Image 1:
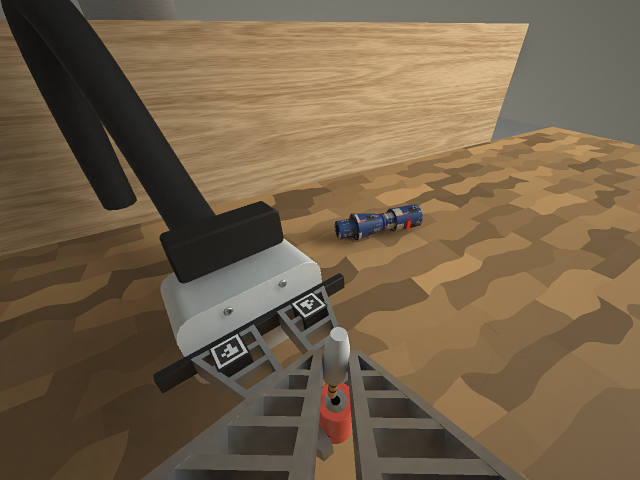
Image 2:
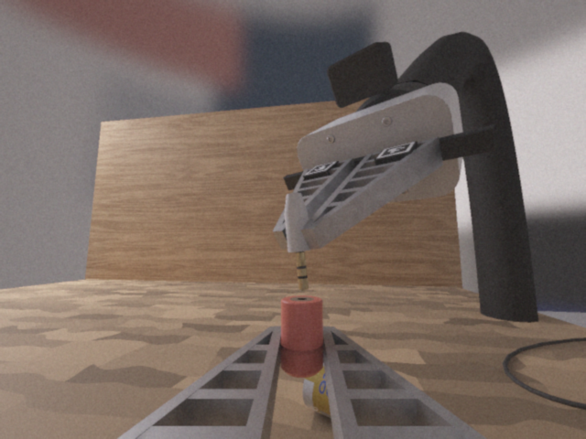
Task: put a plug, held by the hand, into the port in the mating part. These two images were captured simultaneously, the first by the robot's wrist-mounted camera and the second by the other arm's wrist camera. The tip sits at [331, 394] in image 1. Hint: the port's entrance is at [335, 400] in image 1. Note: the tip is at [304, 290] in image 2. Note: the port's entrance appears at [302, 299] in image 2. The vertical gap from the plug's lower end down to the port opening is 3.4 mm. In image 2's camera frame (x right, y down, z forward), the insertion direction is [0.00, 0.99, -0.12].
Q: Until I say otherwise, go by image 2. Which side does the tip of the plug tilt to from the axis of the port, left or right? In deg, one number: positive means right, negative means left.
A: 6

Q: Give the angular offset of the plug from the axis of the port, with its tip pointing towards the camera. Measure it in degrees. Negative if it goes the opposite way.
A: -1

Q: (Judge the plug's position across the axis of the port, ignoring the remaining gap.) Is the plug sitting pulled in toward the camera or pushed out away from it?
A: Pulled in toward the camera, 1 mm.

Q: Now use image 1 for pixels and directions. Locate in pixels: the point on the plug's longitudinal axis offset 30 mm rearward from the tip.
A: [337, 344]

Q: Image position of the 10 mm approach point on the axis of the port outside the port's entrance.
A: [335, 388]

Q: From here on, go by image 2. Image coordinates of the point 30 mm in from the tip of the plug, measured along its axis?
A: [295, 208]

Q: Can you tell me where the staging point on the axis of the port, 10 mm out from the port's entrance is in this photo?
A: [302, 271]

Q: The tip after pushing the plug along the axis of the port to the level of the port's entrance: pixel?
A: [304, 299]

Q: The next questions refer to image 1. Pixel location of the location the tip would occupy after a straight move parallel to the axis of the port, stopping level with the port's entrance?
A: [331, 398]
